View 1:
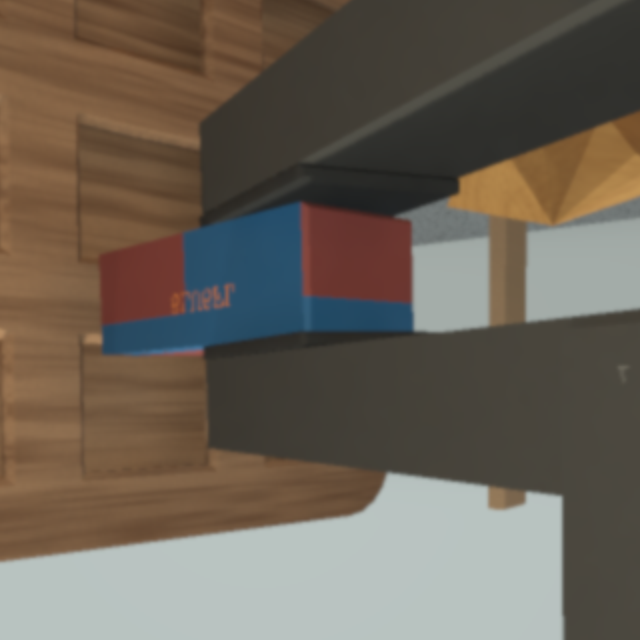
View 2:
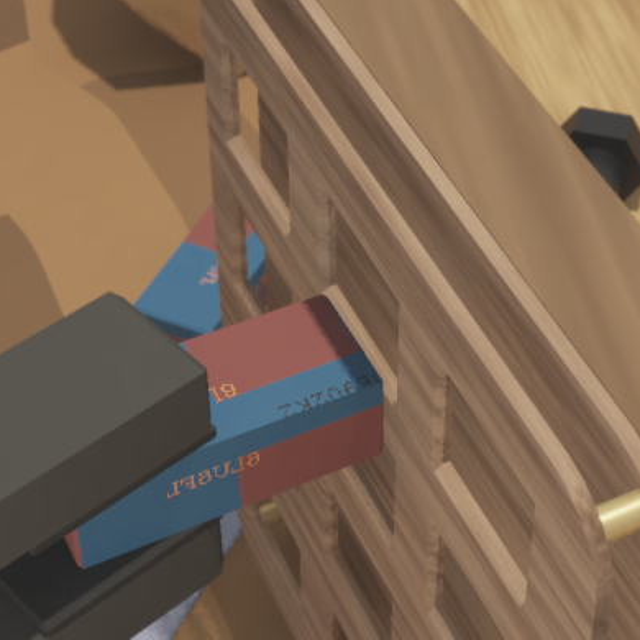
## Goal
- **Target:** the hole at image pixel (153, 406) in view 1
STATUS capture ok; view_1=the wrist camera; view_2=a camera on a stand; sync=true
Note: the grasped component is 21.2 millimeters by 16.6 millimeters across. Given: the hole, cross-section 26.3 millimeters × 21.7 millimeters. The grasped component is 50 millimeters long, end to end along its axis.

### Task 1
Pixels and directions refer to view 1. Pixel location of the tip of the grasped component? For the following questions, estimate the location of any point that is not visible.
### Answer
(152, 308)
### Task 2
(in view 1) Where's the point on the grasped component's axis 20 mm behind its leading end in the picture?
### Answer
(223, 296)
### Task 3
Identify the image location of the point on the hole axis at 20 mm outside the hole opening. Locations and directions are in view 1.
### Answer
(225, 406)
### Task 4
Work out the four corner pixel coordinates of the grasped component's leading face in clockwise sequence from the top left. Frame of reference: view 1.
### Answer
(100, 259), (196, 268), (199, 352), (103, 351)
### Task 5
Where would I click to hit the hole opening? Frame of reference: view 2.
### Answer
(356, 295)
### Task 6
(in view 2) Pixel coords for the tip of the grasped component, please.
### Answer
(355, 372)
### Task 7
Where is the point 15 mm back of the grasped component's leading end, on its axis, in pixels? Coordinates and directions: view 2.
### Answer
(267, 404)
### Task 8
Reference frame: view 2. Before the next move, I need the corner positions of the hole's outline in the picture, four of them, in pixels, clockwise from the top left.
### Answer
(320, 189), (395, 301), (393, 401), (322, 288)
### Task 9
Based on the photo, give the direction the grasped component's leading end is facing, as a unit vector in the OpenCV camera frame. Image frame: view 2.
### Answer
[0.86, -0.28, 0.42]
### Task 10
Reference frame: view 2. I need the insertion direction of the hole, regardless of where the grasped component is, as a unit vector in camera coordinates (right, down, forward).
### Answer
[0.86, -0.28, 0.42]
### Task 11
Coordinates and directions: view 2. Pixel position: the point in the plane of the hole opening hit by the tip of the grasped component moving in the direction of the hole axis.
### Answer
(357, 371)
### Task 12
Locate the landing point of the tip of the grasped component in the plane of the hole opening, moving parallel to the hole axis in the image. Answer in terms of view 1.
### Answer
(151, 308)
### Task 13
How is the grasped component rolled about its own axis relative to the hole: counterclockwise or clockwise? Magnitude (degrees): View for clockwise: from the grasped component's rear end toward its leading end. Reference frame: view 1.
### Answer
1° counterclockwise
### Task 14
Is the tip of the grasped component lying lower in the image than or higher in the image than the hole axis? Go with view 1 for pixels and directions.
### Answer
Higher
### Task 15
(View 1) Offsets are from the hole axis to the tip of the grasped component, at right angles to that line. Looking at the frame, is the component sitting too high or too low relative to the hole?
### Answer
Too high
